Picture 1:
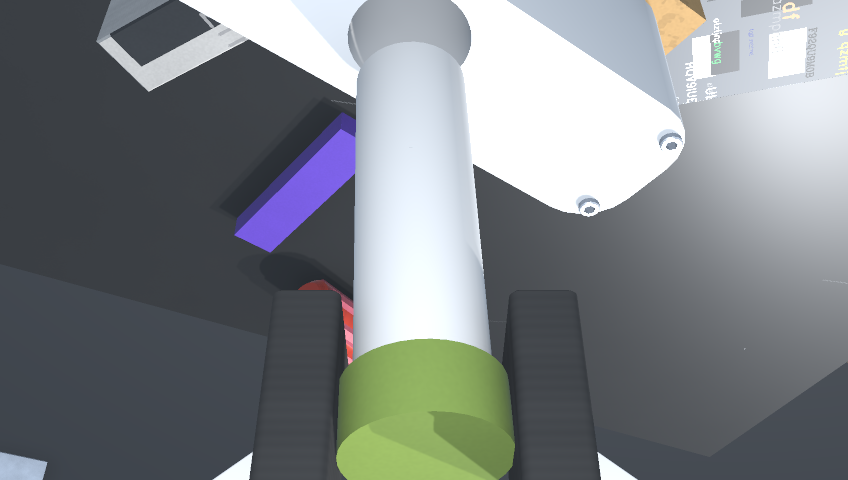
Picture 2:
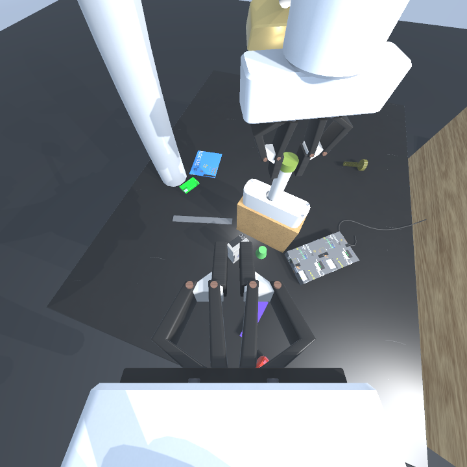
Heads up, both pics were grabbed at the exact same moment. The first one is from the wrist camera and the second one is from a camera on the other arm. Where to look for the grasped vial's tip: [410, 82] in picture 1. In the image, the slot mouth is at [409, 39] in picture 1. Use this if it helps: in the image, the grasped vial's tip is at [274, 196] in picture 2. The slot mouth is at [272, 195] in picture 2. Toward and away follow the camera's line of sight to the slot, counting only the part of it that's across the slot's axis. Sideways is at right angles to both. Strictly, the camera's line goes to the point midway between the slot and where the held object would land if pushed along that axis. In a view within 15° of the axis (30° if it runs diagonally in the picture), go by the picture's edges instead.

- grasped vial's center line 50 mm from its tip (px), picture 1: [419, 300]
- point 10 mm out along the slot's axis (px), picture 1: [409, 75]
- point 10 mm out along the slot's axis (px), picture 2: [273, 191]
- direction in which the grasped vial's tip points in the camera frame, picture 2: [-0.03, 0.41, 0.91]
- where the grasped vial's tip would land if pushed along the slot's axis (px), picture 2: [273, 198]
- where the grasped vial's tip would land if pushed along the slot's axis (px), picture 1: [410, 64]
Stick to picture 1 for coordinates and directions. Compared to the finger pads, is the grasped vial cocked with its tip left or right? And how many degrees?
left, 2 deg
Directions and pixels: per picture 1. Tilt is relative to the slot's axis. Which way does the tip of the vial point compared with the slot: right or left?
Left
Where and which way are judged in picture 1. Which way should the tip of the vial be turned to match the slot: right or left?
Right
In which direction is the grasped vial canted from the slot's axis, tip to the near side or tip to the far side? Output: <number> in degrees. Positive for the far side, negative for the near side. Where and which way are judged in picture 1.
0
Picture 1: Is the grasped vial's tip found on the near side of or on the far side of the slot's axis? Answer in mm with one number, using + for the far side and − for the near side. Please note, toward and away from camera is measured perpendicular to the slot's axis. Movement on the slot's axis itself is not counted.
5.7
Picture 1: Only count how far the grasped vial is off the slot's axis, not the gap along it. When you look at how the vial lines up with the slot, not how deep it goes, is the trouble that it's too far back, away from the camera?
Yes
